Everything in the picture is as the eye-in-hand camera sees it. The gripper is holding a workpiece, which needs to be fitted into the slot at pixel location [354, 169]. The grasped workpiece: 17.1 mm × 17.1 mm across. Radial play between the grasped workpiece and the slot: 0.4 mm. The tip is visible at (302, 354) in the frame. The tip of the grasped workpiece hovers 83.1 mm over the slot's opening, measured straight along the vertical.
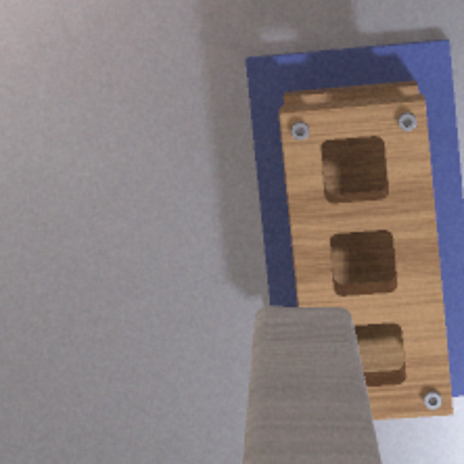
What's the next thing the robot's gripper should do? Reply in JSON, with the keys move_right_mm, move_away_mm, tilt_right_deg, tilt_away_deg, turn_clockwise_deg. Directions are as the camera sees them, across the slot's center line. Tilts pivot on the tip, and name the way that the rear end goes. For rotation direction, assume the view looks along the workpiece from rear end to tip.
{"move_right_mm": 10.5, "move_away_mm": -8.4, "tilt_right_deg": -4, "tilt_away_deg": 4, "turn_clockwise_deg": -7}
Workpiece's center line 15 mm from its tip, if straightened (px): (298, 404)
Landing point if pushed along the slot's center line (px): (315, 198)
